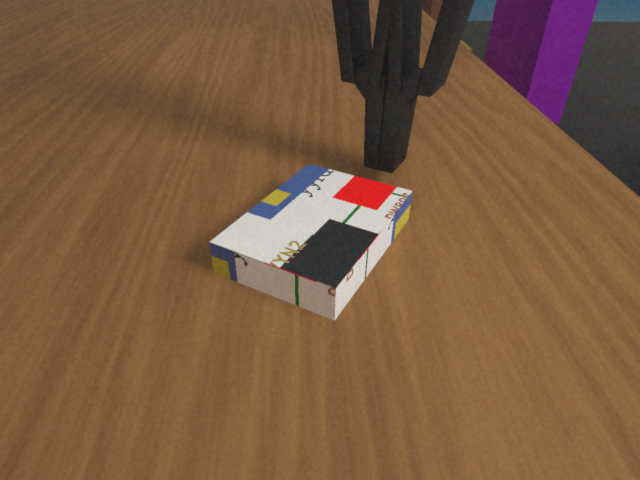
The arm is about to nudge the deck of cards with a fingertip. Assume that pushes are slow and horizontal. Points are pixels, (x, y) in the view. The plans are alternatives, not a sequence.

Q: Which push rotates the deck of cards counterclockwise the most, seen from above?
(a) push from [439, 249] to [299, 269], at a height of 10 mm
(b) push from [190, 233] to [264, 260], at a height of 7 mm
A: (b)

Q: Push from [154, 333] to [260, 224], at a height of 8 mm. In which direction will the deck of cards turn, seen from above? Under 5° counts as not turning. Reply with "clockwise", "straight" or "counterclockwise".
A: clockwise

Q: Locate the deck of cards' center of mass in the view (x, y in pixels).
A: [319, 229]

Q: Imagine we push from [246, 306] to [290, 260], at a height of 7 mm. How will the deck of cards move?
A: It slides along with almost no turn.

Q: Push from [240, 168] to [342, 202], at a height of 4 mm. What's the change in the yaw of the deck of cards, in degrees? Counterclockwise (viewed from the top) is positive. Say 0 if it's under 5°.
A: -29

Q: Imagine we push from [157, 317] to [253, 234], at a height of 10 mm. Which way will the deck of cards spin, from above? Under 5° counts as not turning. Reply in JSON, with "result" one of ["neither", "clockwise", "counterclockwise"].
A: {"result": "clockwise"}
